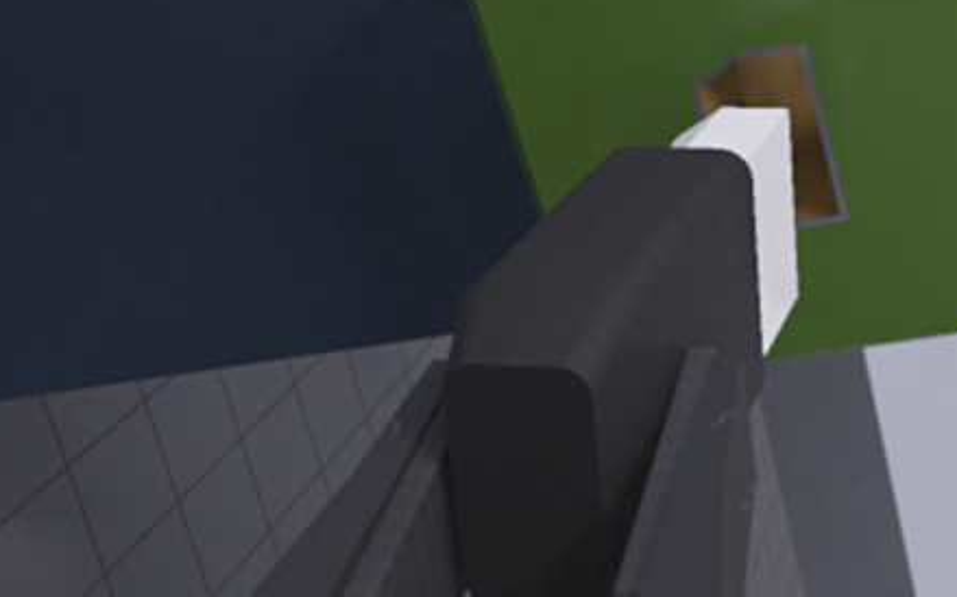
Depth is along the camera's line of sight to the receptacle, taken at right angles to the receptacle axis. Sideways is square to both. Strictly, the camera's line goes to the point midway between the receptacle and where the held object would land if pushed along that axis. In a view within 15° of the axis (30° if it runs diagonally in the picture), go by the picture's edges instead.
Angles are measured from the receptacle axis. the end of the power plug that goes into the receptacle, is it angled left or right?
right
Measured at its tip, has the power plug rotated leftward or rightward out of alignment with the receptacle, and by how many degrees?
Rightward, 8°
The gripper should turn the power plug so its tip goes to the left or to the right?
So the tip goes to the left.
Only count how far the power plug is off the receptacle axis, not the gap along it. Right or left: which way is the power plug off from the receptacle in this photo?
It's off to the left.
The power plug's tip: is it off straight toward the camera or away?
Away, by 5°.
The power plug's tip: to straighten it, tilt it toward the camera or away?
Toward, by 5°.
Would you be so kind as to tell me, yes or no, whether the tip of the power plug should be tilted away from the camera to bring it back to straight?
No
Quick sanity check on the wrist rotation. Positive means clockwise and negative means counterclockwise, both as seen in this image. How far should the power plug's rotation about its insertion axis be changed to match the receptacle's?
-9°
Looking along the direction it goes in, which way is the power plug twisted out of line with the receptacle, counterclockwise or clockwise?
It's twisted 9° clockwise out of line.
